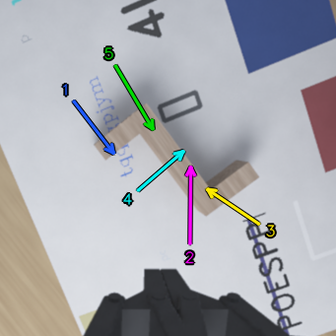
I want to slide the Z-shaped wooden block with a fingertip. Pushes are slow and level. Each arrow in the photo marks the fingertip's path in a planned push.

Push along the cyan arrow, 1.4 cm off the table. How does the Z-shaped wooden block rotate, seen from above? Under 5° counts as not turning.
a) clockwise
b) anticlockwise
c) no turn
c
